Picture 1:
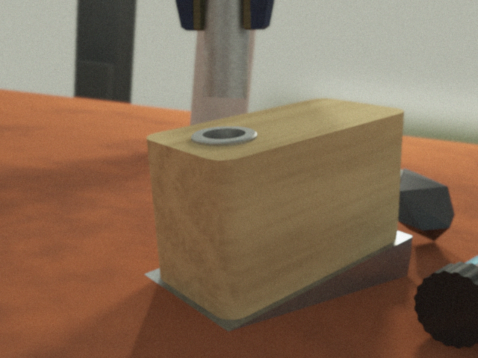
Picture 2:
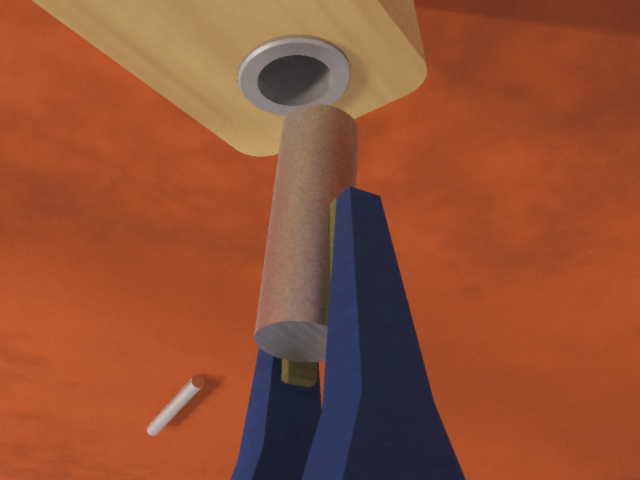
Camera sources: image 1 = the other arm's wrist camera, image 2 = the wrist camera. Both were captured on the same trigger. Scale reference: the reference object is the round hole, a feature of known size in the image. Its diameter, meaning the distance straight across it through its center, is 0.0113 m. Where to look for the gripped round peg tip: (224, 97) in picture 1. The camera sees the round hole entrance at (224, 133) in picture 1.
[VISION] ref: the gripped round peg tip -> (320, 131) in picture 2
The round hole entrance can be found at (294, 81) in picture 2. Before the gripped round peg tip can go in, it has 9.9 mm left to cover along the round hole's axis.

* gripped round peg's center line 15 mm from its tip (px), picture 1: (226, 35)
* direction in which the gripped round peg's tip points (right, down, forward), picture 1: [-0.04, 0.99, 0.16]
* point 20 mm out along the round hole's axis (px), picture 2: (305, 195)
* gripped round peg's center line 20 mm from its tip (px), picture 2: (309, 249)
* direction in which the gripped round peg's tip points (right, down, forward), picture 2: [0.07, -0.84, 0.55]
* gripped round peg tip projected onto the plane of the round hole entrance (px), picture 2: (314, 78)
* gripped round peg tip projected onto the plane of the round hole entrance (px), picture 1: (226, 136)

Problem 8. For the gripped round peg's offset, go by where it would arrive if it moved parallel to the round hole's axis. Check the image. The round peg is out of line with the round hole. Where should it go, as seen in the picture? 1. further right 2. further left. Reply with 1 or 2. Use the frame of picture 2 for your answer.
2

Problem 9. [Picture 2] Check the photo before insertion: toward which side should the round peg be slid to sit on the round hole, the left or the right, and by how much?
The left, 3 mm

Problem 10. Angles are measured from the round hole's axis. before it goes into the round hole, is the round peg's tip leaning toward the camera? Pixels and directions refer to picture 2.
no

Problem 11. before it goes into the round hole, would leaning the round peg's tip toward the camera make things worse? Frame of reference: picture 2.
no

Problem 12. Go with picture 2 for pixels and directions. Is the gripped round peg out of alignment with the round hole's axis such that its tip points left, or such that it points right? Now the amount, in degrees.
9° right

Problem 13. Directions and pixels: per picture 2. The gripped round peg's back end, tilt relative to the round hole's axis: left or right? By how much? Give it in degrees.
9° left
